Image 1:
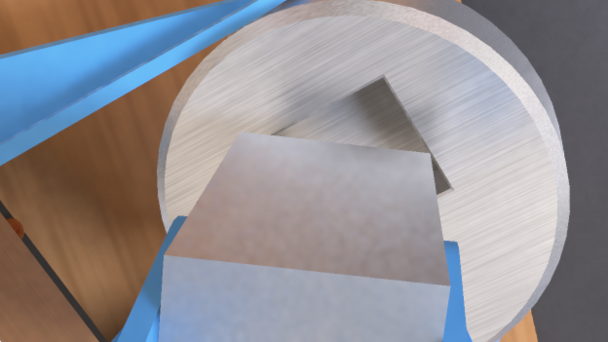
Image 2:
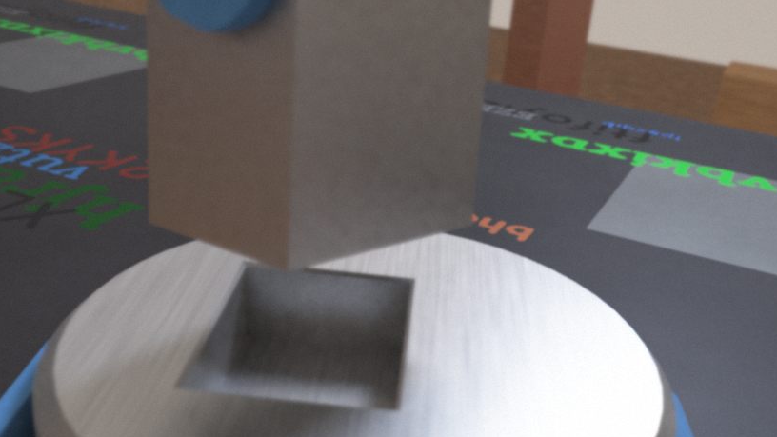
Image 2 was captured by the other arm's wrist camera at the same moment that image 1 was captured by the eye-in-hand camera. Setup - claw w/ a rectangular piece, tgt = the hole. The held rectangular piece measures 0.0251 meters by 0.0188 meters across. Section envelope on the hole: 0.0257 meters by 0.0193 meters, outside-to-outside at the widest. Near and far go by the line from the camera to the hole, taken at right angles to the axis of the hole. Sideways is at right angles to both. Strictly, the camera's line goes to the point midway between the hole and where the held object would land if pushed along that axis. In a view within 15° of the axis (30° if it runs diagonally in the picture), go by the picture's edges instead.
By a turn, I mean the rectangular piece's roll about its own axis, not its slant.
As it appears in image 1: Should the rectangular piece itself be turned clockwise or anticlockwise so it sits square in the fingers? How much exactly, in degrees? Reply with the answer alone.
anticlockwise, 1°

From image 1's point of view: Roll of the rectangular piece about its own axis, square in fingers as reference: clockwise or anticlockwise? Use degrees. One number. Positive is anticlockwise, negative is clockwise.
-1
